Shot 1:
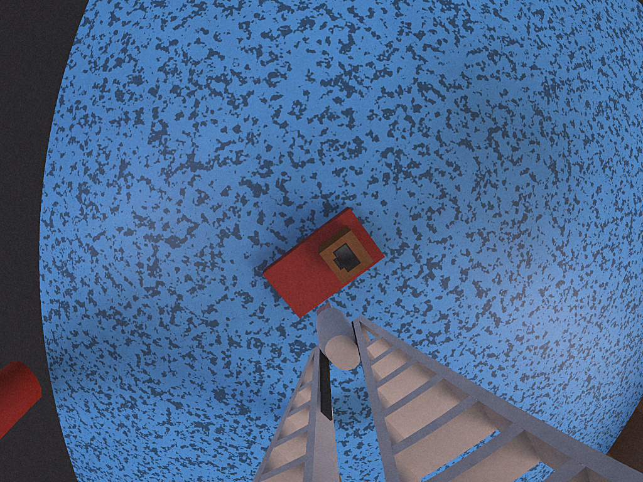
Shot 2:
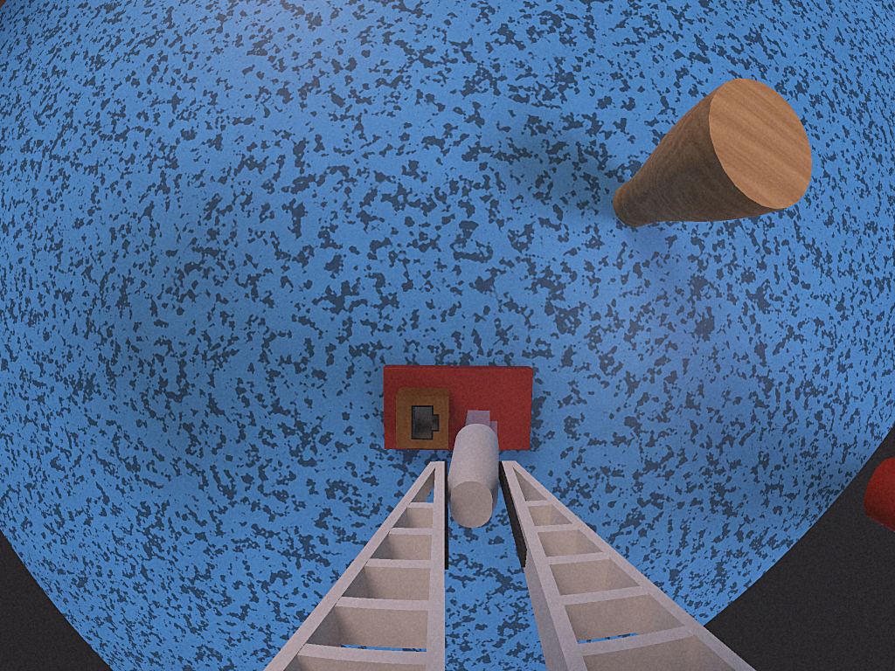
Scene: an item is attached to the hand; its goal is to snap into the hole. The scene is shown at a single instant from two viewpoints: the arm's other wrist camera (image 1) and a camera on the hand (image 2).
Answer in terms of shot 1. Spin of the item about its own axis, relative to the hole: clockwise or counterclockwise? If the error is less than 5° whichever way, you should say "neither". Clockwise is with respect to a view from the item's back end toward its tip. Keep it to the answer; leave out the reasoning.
neither
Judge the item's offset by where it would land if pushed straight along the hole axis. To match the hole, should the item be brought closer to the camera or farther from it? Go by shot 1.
Closer
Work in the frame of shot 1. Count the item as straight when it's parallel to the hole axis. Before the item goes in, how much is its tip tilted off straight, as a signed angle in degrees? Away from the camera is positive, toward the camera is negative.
+9°
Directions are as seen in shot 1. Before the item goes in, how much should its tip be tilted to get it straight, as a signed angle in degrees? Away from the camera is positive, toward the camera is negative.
-9°
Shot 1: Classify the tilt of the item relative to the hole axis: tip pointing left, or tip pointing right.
Left
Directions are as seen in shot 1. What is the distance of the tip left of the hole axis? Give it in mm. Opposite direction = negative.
15
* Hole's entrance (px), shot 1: (346, 257)
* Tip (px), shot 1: (331, 316)
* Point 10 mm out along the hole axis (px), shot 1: (349, 262)
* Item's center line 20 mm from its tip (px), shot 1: (335, 329)
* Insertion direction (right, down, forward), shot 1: [-0.04, -0.21, 0.98]
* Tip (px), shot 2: (478, 428)
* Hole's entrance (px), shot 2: (422, 422)
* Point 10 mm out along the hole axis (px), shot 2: (420, 429)
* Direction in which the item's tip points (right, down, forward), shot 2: [0.10, -0.20, 0.97]
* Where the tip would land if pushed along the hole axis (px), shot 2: (472, 404)
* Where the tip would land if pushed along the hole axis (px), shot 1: (326, 289)
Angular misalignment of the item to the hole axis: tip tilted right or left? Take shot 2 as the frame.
Right
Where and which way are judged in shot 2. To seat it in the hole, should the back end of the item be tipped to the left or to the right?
right
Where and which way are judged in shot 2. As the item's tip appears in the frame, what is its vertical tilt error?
Tip tilted up
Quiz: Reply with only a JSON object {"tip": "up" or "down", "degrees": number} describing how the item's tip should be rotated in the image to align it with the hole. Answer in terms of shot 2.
{"tip": "down", "degrees": 7}
